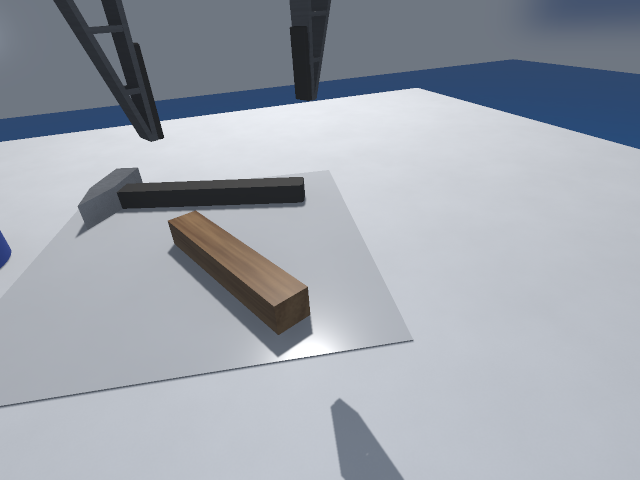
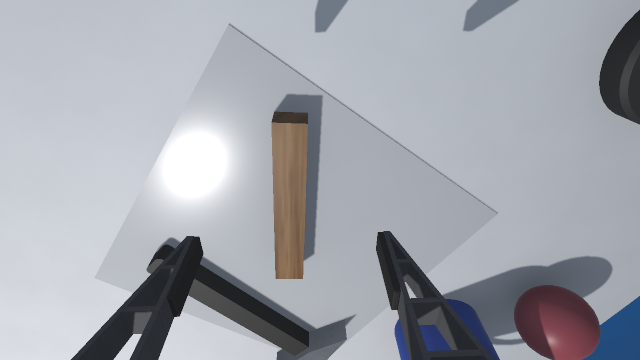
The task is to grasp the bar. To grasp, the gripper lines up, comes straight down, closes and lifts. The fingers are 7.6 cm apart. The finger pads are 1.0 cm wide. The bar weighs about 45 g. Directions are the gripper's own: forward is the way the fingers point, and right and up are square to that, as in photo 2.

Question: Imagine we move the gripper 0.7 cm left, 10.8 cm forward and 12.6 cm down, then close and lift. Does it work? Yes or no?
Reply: Yes

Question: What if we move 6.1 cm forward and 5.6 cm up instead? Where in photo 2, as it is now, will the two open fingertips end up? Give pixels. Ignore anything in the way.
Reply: (213, 77) and (364, 75)

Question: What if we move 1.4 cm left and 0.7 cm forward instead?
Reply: (174, 235) and (343, 231)

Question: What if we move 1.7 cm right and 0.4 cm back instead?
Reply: (240, 250) and (417, 245)

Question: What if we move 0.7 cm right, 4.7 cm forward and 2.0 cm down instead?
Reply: (242, 216) and (372, 213)
